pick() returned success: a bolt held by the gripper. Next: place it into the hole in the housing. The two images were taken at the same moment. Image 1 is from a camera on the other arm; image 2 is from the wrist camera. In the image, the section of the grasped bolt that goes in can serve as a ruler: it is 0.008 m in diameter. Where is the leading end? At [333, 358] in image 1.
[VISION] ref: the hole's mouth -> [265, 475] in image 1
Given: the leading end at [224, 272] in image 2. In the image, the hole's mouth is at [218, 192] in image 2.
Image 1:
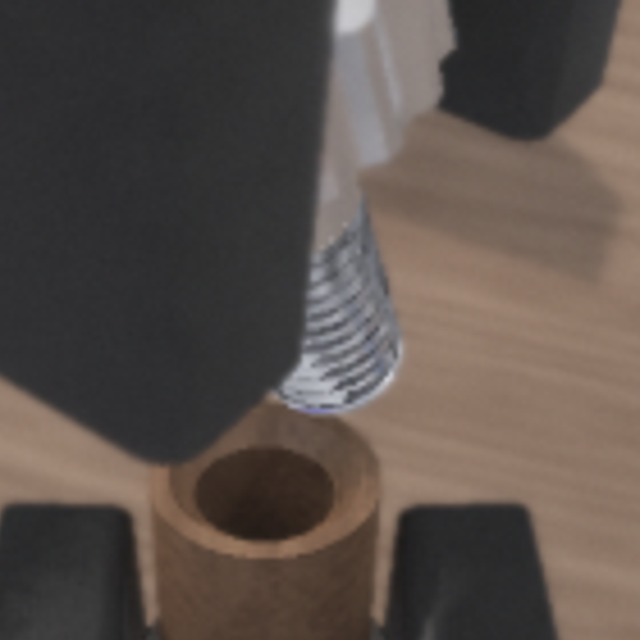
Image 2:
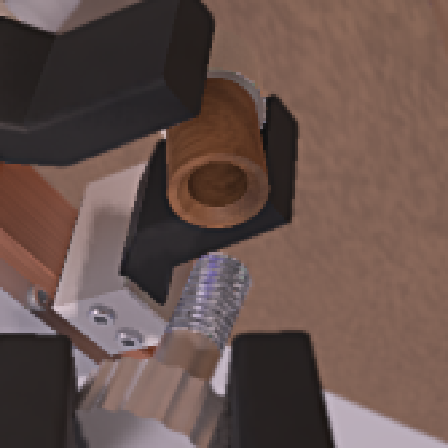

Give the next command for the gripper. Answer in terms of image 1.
Tilt the bolt's back end 12° right and 17° farther from the camera, pivoting on its leading end. Shift the bolt 4 mm left and 2 mm farther from the camera. Then slide it straight in.
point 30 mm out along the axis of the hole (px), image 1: [265, 29]
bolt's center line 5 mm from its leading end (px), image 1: [315, 306]
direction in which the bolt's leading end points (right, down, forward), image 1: [0.21, 0.69, 0.69]
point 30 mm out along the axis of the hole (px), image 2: [234, 367]
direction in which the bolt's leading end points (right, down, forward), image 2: [0.37, -0.52, 0.77]
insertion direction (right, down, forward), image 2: [0.01, -0.56, 0.83]
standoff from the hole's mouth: 11 mm
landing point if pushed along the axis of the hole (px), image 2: [218, 214]
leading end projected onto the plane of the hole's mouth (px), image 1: [328, 501]
